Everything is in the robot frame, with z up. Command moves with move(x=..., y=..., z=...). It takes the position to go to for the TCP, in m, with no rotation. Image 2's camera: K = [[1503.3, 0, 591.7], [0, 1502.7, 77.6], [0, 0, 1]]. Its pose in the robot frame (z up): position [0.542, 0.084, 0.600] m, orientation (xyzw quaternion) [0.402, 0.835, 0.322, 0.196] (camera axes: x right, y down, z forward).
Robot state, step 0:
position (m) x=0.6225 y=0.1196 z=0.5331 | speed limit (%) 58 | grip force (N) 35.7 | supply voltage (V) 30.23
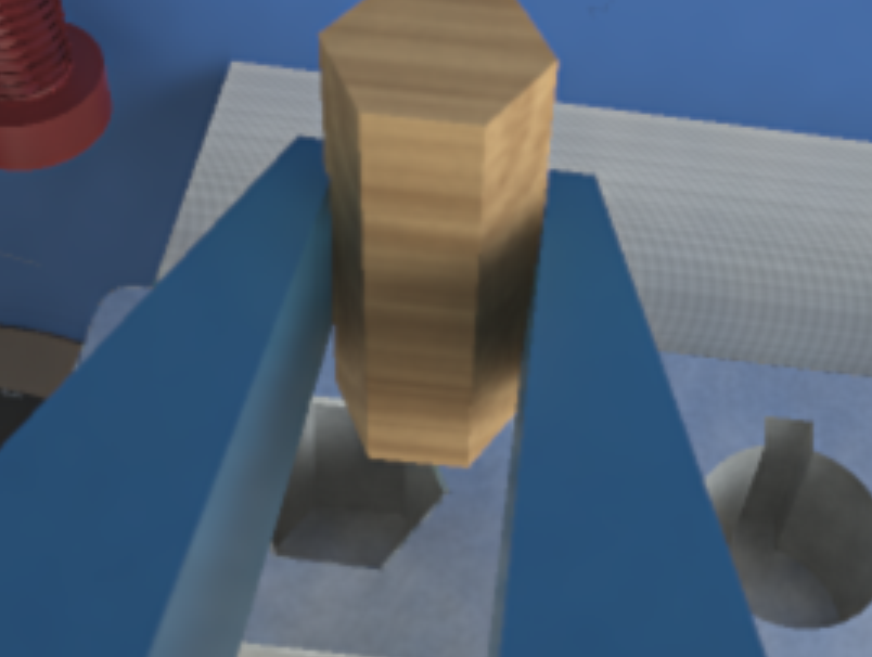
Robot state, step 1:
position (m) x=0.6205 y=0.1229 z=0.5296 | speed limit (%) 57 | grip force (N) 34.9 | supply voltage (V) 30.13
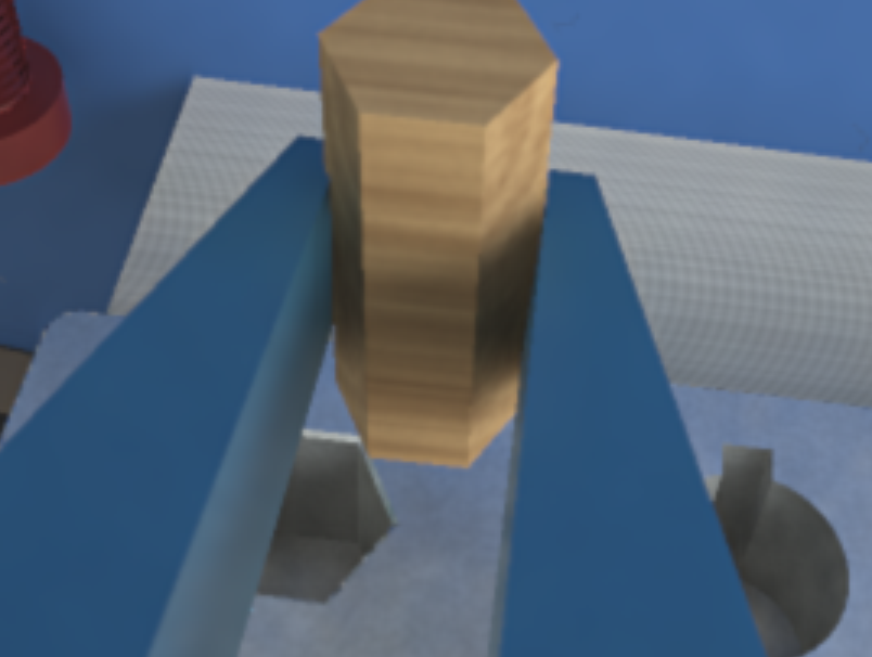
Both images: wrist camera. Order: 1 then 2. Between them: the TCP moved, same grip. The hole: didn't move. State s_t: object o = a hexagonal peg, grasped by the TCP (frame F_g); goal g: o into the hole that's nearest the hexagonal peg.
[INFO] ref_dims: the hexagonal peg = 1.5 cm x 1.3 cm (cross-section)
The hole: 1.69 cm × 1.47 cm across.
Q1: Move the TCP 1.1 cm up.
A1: move(x=0.6205, y=0.1229, z=0.5406)

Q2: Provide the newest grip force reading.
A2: 34.9 N
